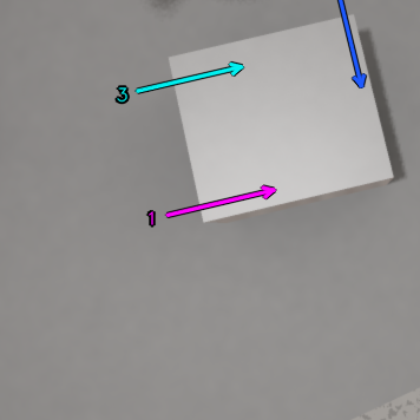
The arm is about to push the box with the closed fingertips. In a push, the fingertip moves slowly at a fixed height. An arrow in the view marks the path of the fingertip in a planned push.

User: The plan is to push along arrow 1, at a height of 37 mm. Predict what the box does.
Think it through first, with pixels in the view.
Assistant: The push goes from (167, 215) to (273, 190).
In the view, it goes mostly right.
The center of mass is at (285, 126).
The push's line passes below the center of mass.
Pushing right, below the center of mass, turns it counterclockwise.
Answer: It slides, and turns counterclockwise by about 25° (seen from above).
